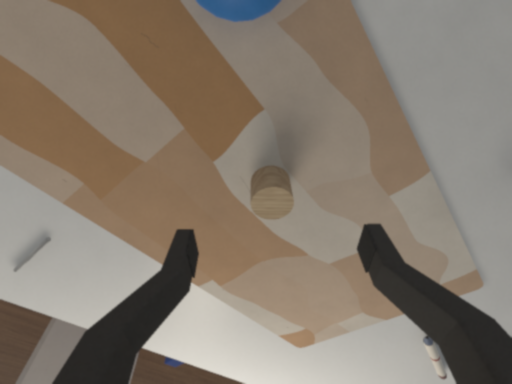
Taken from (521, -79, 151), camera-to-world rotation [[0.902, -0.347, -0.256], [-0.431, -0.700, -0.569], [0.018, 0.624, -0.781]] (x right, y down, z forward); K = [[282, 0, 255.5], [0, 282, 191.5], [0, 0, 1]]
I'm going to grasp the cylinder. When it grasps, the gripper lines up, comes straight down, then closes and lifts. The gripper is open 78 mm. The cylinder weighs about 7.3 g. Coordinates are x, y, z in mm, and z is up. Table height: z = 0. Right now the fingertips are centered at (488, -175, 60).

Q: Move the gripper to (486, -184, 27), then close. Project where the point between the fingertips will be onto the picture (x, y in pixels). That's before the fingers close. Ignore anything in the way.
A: (275, 206)

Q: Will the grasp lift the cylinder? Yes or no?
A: No

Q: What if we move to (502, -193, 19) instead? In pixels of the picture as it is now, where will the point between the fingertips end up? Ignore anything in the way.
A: (304, 199)

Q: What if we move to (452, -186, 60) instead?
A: (223, 271)

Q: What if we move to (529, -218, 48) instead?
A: (373, 246)

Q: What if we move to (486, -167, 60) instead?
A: (265, 229)

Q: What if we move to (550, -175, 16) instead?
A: (376, 143)

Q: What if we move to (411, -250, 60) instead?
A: (216, 337)
